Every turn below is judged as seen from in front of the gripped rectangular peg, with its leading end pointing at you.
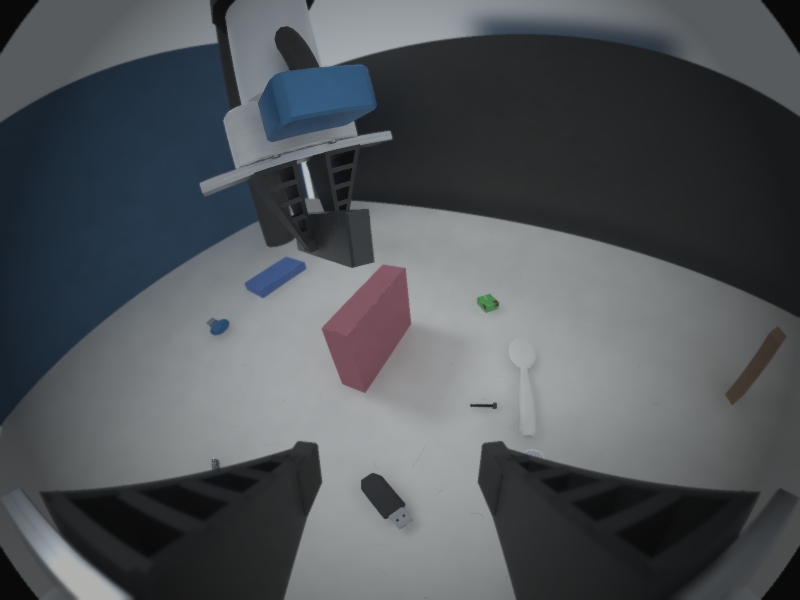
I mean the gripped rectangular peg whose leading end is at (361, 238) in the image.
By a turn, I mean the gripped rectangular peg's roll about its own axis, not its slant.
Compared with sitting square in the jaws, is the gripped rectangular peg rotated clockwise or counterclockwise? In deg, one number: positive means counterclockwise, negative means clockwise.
-10
